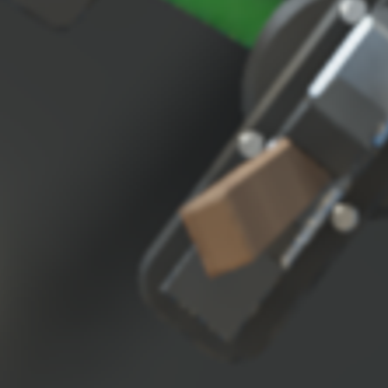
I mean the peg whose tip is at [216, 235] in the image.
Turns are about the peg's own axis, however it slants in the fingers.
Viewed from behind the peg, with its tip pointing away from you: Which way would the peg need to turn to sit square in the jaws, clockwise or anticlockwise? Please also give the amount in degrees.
Clockwise, 28.5°
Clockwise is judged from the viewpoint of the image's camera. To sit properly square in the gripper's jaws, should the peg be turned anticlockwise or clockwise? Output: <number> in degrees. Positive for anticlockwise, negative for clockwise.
28.5
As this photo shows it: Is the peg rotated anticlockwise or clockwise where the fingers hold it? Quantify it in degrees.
Clockwise, 28.5°
